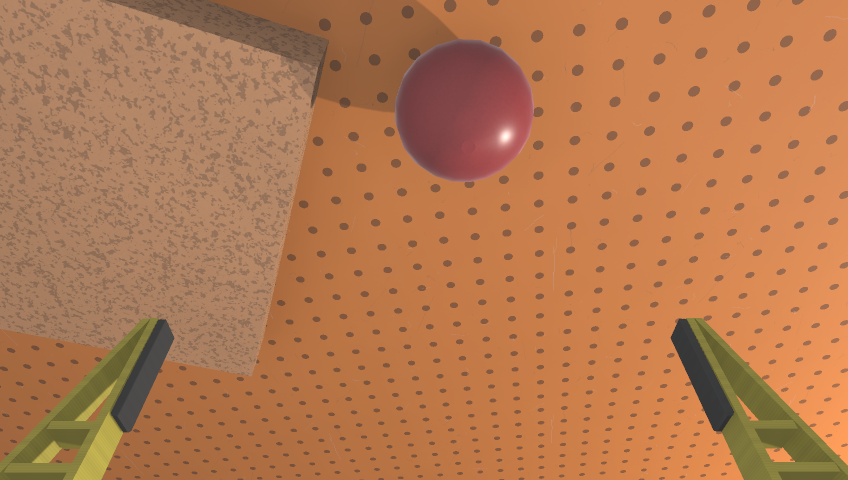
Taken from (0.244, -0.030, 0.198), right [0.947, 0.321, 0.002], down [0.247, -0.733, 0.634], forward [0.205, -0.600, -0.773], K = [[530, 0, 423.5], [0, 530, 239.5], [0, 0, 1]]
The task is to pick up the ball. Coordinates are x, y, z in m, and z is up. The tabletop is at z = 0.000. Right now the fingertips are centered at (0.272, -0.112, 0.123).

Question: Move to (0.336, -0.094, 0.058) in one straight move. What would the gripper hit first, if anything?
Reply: Nothing

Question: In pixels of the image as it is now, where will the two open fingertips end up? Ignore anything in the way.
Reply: (465, 179) and (807, 179)
